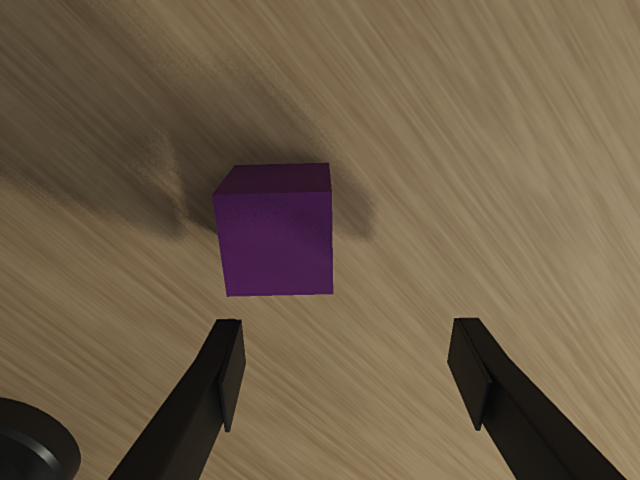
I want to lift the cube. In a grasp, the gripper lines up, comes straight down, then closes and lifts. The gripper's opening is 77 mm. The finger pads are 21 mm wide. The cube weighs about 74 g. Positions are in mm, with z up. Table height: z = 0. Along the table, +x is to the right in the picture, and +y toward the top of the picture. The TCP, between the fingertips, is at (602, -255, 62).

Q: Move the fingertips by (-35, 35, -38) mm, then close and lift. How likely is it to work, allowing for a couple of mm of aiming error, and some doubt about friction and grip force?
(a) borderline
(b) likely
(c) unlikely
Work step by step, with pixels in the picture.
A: Open fingertips: (170, 216) and (352, 215)
Their height above the table: 23 mm
Way in: clear.
The fingers overlap it by 20 mm from their tips.
Width at the pads: 43 mm
Once gripped, the pads press on it head-on.
Weight: about 74 g
Center of mass: (280, 225), 5 mm horizontally from the middle of where it's gripped
The pads can hold that.
Answer: b

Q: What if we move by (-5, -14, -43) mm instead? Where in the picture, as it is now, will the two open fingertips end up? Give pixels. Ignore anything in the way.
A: (250, 306) and (408, 305)

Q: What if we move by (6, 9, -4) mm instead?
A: (260, 314) and (466, 313)
